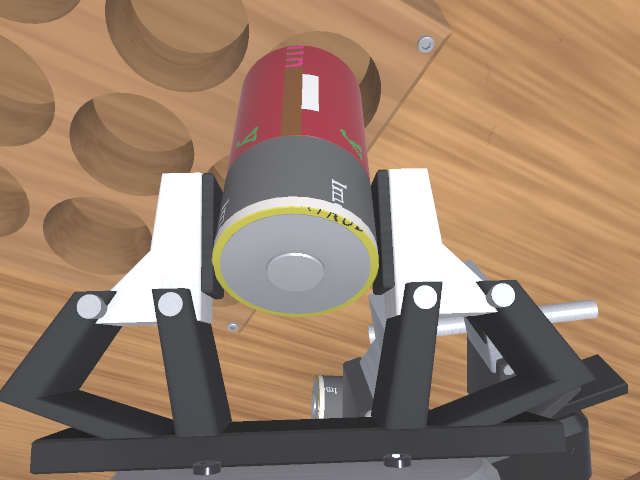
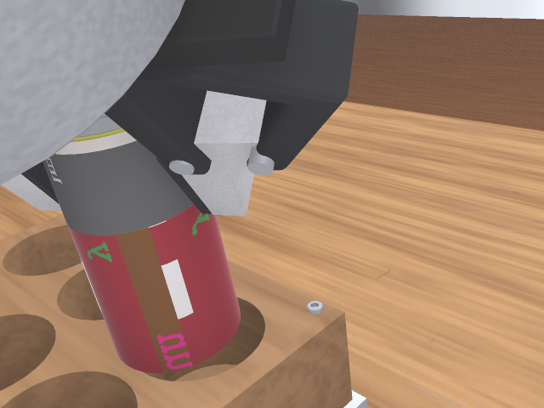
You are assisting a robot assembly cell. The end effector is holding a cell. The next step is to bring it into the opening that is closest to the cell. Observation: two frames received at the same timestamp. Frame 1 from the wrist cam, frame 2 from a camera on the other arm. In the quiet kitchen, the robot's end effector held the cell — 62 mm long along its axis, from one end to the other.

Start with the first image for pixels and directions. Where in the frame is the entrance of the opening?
(317,94)

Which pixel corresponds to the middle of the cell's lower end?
(301,101)

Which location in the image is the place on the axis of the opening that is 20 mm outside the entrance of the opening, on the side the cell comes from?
(320,132)

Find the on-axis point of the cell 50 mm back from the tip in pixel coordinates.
(296,229)

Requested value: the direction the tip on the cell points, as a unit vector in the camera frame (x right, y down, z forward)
[0.00, -0.72, 0.69]

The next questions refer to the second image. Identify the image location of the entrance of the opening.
(197,333)

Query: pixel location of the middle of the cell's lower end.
(178,327)

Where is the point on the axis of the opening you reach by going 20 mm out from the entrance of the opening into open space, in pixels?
(183,268)

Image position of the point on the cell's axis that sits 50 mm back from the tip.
(123,154)

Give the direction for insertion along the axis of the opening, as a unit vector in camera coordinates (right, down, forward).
[0.12, 0.90, 0.41]

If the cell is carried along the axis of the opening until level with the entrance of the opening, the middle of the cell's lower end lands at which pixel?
(180,334)

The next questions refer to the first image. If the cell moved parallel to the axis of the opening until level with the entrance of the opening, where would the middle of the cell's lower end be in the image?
(300,97)

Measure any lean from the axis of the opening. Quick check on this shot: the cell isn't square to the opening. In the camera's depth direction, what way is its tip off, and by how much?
Toward the camera, 4°

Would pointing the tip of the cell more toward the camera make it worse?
Yes

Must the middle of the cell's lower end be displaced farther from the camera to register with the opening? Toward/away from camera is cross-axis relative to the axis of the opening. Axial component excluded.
no

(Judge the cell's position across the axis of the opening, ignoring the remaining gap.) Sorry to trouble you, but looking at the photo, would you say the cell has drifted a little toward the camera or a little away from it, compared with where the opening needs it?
away

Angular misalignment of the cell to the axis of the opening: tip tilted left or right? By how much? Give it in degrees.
right, 2°

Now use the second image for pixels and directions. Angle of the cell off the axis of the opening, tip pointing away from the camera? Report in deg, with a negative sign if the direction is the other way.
2

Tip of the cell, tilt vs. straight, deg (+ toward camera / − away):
-2°
